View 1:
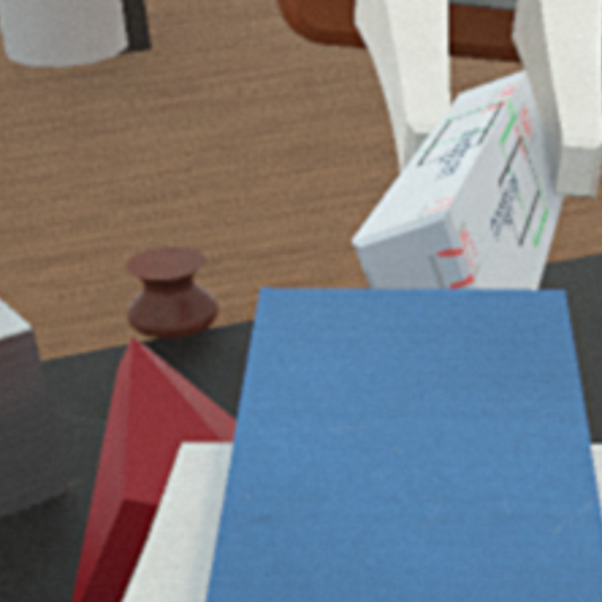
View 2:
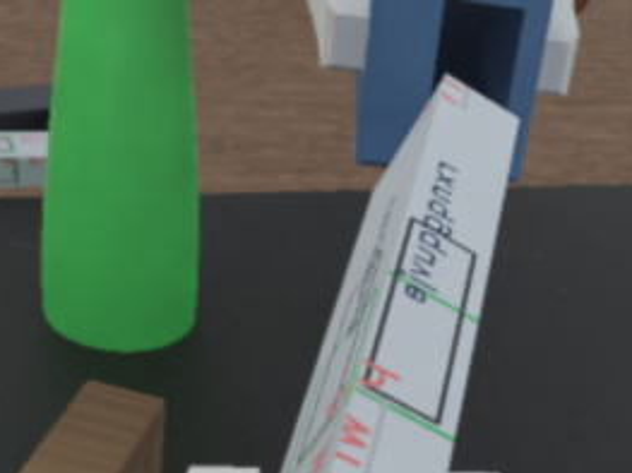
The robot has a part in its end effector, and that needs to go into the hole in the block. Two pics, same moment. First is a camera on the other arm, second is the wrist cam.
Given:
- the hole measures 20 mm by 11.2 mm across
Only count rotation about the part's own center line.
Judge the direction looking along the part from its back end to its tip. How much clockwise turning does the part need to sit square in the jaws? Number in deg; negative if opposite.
-26
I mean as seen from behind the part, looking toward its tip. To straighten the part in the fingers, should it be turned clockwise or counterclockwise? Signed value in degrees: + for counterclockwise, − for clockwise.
26
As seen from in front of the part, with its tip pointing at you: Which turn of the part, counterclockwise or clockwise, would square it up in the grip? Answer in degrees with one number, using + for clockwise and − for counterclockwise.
26
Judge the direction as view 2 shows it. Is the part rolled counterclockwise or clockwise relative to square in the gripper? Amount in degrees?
26 degrees clockwise
